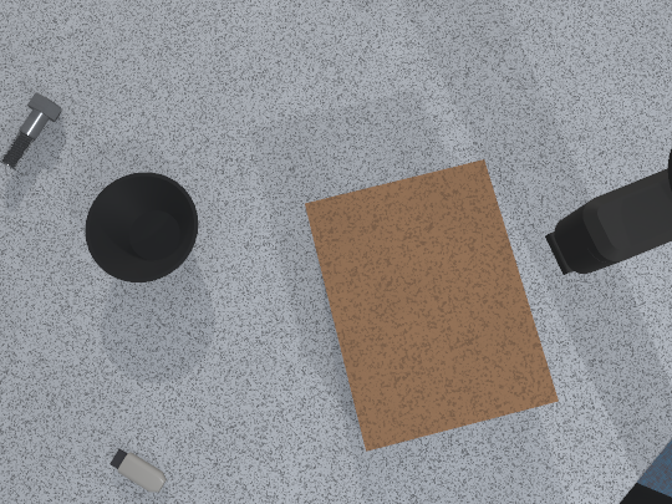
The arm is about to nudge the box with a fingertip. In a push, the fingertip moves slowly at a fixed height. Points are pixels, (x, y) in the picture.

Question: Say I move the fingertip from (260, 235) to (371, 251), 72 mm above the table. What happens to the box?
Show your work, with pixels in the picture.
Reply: In the picture, it goes mostly right.
The center of mass is at (421, 304). Projected to the push's height, it's at (426, 300).
The push's line passes above the center of mass.
Pushing right, above the center of mass, turns it clockwise.
Answer: It slides, and turns clockwise by about 15° (seen from above).
